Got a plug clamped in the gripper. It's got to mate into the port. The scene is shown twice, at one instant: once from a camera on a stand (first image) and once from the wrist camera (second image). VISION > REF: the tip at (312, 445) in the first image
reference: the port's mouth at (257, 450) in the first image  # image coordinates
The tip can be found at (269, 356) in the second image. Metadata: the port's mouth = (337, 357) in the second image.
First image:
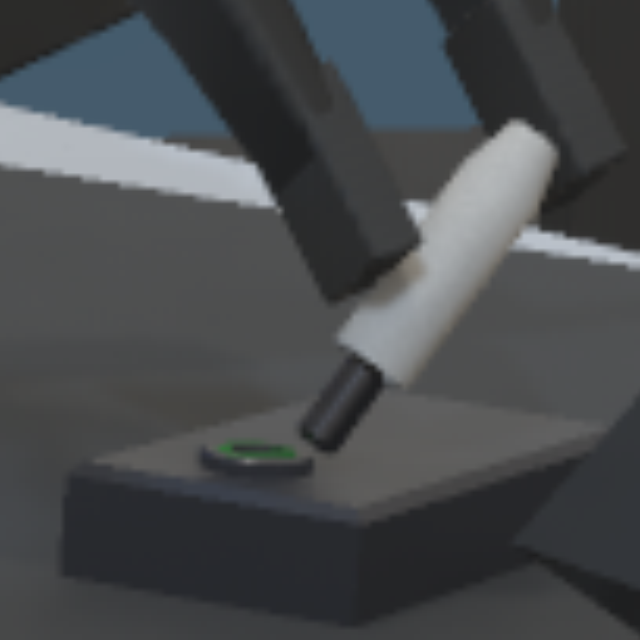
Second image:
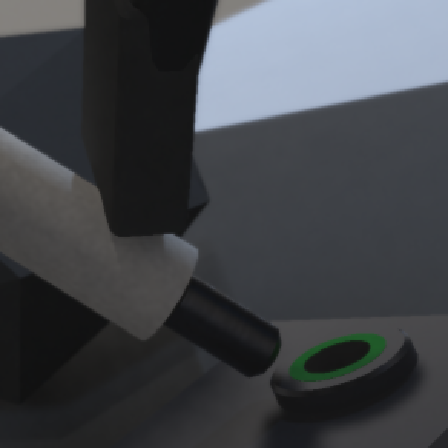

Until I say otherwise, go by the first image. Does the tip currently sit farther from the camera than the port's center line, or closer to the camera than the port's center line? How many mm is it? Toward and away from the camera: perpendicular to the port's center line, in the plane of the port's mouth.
0.6 mm closer
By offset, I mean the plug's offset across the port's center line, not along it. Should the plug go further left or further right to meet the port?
left
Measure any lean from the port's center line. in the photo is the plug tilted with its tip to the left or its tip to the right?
left
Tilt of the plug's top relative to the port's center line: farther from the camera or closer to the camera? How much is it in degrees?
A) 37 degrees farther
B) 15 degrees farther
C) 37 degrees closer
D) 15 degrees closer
B
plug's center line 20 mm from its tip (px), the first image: (416, 301)
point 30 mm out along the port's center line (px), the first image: (278, 187)
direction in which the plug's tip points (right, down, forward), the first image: [-0.58, 0.80, -0.16]
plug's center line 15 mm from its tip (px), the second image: (132, 271)
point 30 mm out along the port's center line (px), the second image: (202, 56)
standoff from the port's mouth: 1.2 mm
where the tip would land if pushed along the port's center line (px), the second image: (275, 368)
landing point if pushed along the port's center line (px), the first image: (311, 455)
